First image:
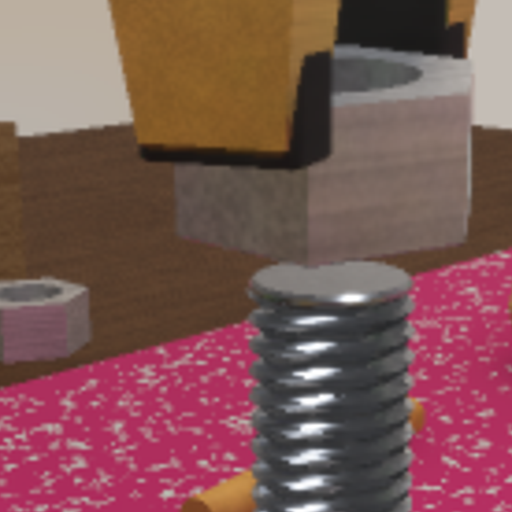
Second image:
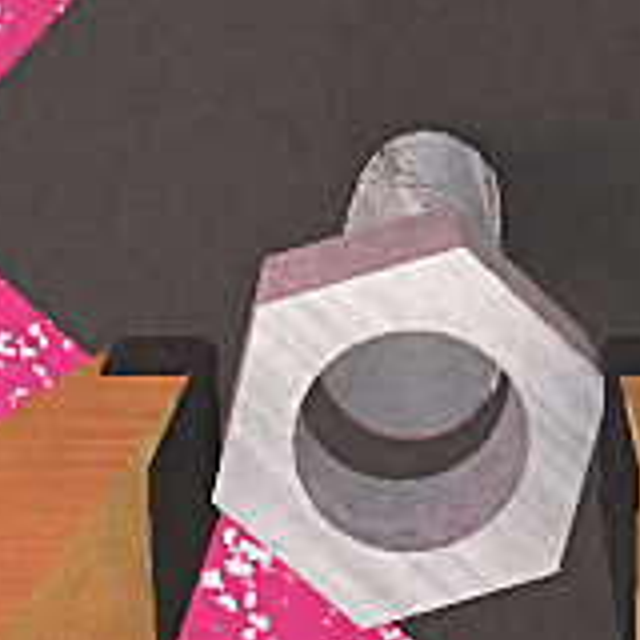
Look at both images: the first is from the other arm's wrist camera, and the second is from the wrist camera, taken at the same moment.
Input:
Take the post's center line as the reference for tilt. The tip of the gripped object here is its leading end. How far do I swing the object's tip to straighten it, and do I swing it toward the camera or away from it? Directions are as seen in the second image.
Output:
2°, toward the camera
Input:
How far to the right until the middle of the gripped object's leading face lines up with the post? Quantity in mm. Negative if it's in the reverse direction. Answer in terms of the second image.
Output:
+0.2
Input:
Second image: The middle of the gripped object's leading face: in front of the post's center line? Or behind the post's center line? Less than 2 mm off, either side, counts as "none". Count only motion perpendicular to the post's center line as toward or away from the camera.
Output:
none
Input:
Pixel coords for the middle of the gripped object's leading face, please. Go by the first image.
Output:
(329, 218)
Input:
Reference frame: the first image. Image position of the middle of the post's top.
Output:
(331, 276)
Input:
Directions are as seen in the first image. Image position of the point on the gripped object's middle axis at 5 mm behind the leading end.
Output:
(329, 166)
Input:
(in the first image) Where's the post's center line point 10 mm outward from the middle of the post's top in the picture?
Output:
(331, 171)
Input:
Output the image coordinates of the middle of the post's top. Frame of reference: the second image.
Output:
(409, 353)
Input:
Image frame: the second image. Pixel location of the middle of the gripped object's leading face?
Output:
(403, 380)
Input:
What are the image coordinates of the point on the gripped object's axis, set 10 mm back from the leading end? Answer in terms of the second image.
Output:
(409, 425)
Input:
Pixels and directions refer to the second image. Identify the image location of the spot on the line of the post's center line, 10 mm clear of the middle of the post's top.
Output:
(404, 398)
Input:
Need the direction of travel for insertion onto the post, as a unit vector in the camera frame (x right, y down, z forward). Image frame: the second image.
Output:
[0.00, -0.25, 0.97]
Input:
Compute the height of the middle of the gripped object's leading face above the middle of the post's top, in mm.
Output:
5.6 mm
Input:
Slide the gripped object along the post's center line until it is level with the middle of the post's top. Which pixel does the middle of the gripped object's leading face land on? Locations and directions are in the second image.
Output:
(406, 356)
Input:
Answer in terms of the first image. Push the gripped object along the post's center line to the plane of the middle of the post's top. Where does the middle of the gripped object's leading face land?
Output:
(329, 275)
